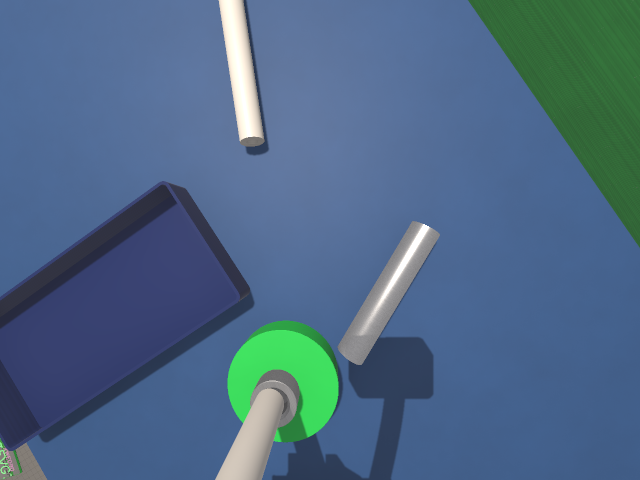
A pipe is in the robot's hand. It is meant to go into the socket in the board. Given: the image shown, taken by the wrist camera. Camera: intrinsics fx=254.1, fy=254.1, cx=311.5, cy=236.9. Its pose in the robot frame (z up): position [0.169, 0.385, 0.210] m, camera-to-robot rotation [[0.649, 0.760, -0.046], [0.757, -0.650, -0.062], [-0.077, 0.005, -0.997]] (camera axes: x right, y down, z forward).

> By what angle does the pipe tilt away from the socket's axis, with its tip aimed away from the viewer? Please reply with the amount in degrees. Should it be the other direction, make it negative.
0

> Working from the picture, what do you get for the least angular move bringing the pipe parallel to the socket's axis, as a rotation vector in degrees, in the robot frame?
[0, 1, 0]

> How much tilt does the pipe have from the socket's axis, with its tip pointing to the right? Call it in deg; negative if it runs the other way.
1

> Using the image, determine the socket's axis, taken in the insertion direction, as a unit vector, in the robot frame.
[0.00, 0.00, -1.00]

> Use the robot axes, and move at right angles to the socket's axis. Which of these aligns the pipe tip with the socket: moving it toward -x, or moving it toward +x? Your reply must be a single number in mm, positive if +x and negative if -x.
4.7

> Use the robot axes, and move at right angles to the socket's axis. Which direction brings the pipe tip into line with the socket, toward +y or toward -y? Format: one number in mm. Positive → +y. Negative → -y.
-3.3

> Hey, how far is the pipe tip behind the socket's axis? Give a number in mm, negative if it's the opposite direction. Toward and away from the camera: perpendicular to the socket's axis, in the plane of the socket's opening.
-5.2

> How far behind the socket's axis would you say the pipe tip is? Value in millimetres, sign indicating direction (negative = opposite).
-5.2

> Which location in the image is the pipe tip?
x=269, y=403

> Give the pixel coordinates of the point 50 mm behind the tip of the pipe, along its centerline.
x=242, y=472

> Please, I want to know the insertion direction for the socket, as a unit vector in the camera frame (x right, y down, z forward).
[0.08, -0.01, 1.00]

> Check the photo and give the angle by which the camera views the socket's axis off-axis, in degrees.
36°

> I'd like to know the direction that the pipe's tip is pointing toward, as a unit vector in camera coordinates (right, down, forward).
[0.09, 0.01, 1.00]

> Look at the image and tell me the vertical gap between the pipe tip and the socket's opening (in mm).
7.3 mm

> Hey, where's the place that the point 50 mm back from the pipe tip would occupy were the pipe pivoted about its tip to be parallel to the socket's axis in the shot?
x=243, y=473

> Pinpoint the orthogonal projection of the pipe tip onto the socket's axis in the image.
x=270, y=411

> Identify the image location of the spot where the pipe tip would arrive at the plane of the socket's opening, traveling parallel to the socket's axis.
x=272, y=396
